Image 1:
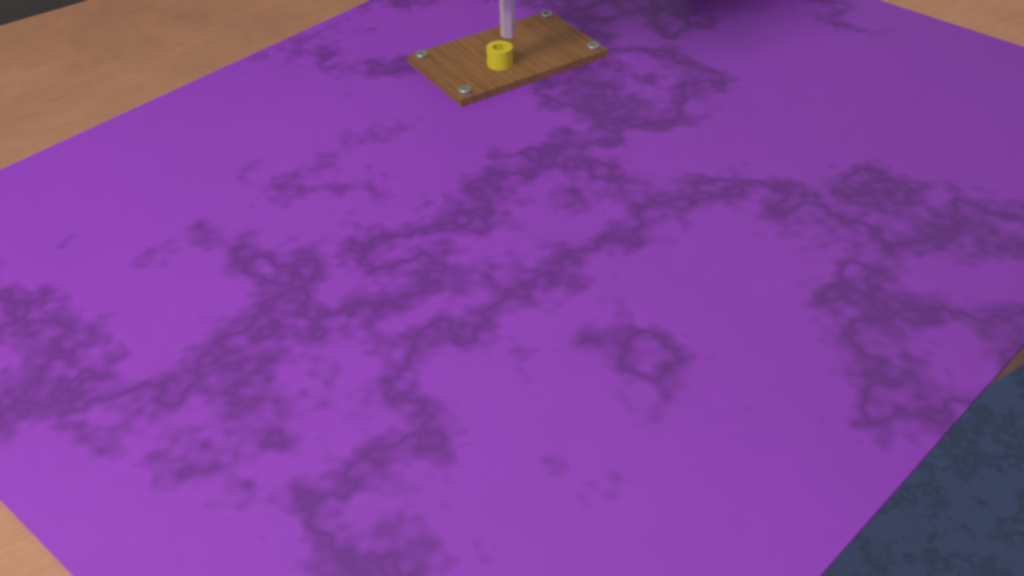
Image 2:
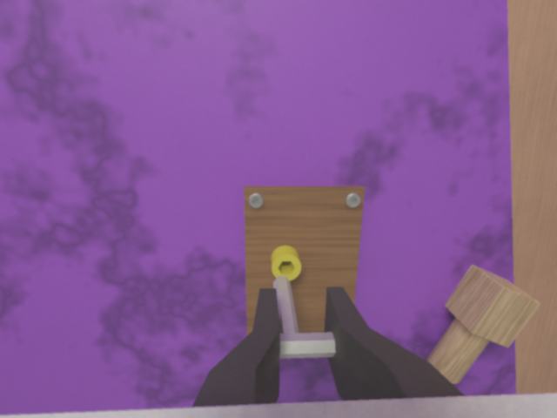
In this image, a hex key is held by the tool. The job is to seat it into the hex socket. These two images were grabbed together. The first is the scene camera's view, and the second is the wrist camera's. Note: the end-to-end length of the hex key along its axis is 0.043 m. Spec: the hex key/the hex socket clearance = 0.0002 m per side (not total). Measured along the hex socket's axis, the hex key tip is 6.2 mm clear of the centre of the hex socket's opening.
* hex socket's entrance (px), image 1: [499, 46]
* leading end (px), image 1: [507, 35]
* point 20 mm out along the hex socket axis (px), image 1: [498, 10]
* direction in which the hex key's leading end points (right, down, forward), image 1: [0.02, 0.77, 0.64]
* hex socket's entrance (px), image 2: [286, 267]
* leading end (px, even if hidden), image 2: [281, 282]
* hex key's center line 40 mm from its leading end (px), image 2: [289, 346]
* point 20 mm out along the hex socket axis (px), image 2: [290, 291]
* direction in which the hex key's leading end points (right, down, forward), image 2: [-0.05, -0.29, 0.96]
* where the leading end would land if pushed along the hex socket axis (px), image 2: [280, 275]
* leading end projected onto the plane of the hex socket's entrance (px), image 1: [508, 46]
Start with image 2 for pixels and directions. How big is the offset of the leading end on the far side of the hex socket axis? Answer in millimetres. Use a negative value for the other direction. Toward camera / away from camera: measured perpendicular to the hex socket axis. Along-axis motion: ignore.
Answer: 3
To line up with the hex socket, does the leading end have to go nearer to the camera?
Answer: yes
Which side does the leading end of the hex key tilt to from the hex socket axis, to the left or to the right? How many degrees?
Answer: 0 degrees
